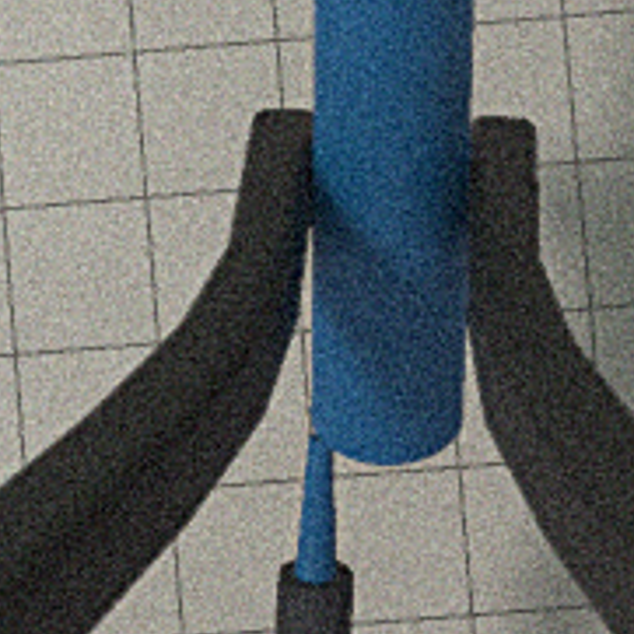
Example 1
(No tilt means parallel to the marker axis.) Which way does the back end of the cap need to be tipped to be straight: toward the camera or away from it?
The back end needs to be tipped away from the camera.
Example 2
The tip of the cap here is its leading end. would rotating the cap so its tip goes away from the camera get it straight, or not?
no
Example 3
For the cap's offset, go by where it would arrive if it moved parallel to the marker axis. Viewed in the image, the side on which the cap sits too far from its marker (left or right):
Right
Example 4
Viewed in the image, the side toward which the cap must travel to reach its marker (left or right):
Left
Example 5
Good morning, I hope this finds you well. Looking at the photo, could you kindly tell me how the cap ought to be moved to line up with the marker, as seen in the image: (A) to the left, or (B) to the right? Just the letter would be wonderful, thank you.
A
